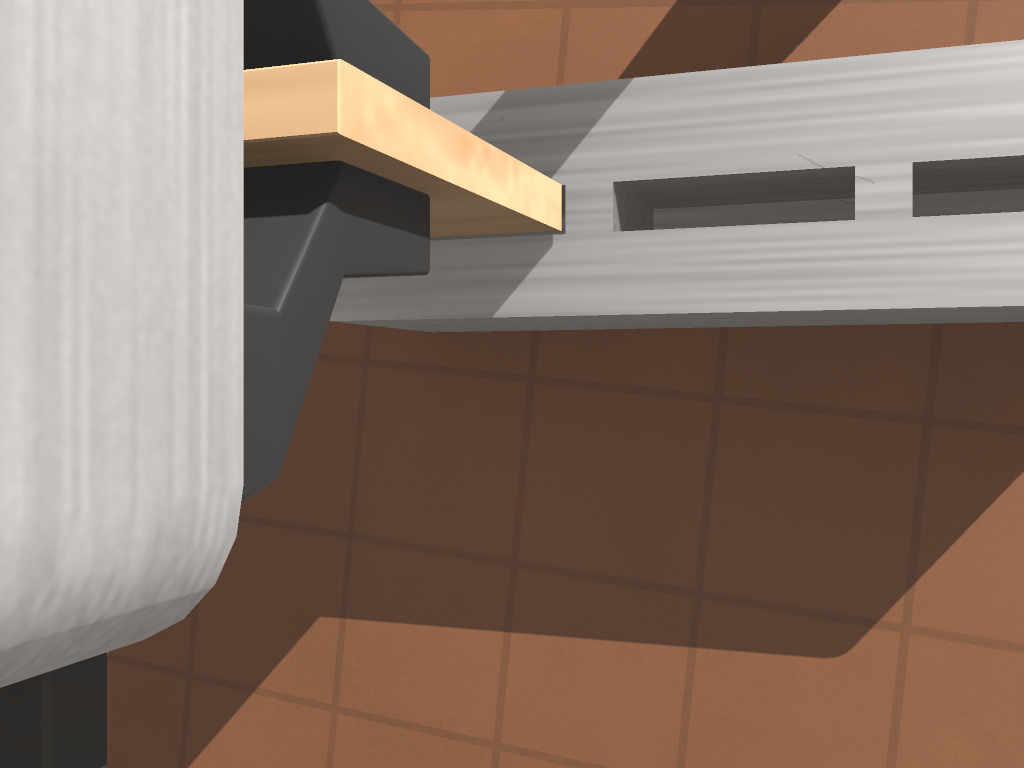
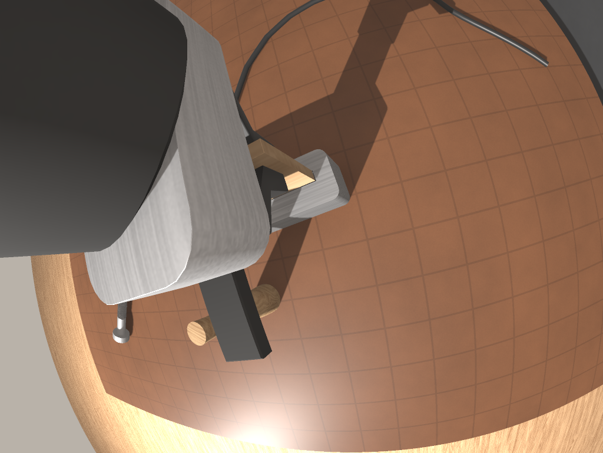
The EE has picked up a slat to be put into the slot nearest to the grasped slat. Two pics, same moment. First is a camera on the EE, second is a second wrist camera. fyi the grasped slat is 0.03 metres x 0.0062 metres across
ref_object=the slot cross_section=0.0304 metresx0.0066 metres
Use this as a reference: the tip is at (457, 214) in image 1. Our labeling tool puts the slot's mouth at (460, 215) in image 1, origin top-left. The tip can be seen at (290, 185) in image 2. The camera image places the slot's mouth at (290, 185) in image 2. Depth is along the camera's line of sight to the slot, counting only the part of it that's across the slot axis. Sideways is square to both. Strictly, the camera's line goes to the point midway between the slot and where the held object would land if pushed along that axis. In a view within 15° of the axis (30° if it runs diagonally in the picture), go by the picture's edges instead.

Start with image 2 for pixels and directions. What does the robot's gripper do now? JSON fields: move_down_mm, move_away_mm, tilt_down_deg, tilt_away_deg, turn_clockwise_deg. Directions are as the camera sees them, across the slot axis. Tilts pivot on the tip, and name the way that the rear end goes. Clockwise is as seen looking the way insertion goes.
{"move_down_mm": -0.1, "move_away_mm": 0.0, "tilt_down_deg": 0, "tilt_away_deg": 0, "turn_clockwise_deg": 0}
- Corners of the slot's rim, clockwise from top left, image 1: (361, 198), (565, 184), (565, 234), (361, 244)
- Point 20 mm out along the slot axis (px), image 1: (396, 191)
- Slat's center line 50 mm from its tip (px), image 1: (251, 136)
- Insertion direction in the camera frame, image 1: [0.34, 0.00, 0.94]
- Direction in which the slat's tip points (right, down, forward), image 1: [0.34, 0.00, 0.94]
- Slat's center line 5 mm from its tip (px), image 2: (286, 184)
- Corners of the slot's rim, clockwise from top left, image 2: (267, 190), (312, 170), (316, 180), (270, 200)
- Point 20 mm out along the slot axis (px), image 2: (275, 180)
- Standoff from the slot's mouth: 1.0 mm
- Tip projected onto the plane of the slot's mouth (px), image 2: (290, 185)
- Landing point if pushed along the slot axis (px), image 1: (460, 215)
